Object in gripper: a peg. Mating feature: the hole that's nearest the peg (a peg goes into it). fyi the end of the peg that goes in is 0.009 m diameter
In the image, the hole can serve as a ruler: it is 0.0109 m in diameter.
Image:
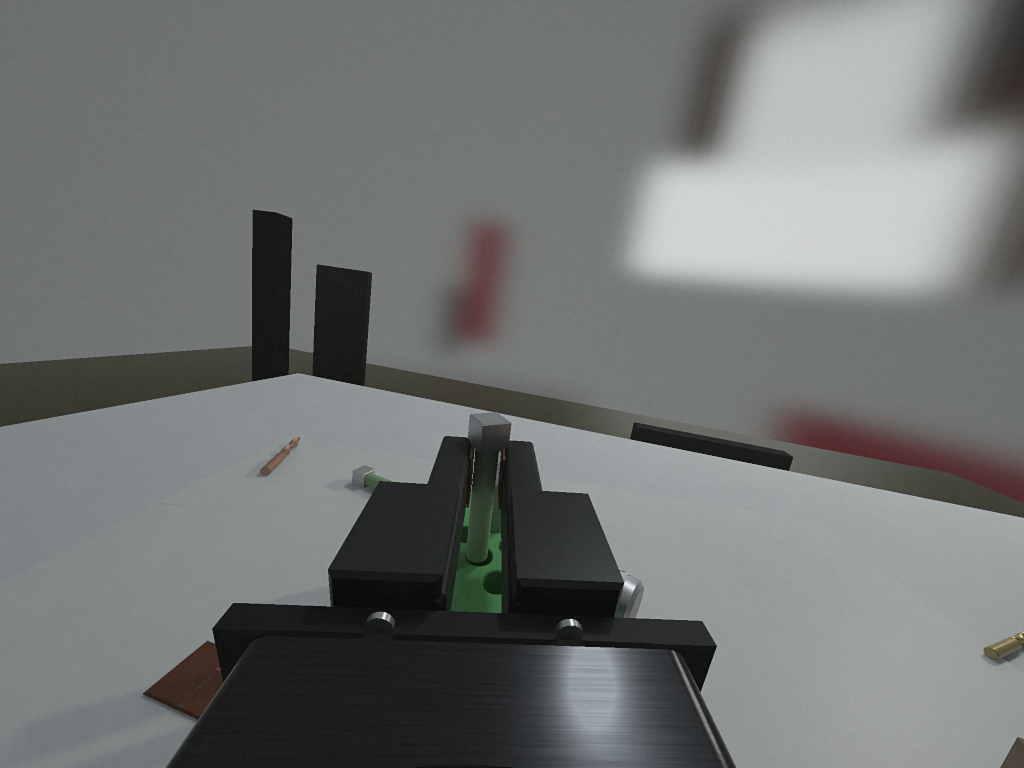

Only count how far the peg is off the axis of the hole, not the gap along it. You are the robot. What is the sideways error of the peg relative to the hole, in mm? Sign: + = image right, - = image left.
-1.1 mm
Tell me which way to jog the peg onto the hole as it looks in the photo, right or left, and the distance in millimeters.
Right, 1.1 millimeters
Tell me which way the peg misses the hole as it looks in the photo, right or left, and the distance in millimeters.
Left, 1.1 millimeters
